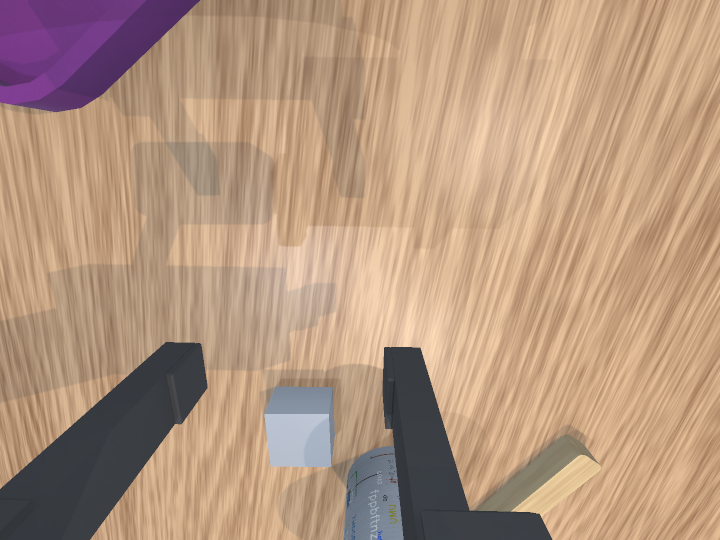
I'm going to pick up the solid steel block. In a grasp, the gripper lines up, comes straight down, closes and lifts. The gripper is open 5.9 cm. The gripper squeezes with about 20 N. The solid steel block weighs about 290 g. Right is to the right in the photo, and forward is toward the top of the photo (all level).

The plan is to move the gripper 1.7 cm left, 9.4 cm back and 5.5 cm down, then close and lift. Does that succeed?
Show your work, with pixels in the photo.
Open fingertips: (242, 451) and (344, 453)
Their height above the table: 3.2 cm
Way in: clear.
Between the pads: nothing. They close 0.7 cm short of it.
Answer: No

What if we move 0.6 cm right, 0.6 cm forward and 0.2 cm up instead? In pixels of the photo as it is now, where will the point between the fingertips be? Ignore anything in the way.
(311, 353)

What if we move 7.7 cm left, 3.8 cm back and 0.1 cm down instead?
(96, 450)
